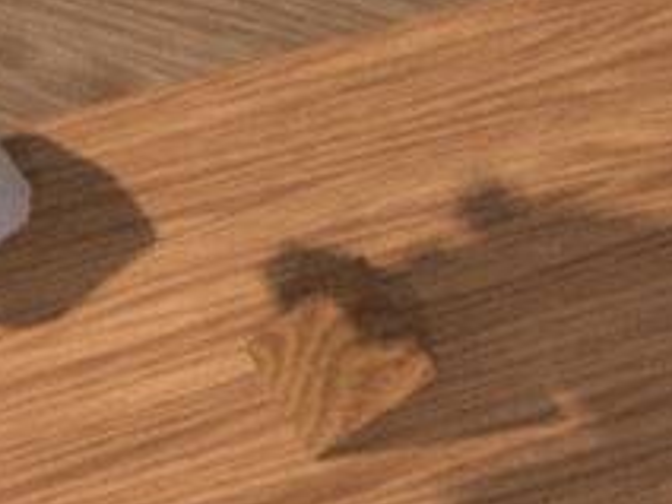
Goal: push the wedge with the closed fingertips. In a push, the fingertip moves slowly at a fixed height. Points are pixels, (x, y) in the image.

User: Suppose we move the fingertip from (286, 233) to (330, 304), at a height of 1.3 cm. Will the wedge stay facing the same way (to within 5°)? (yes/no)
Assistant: yes
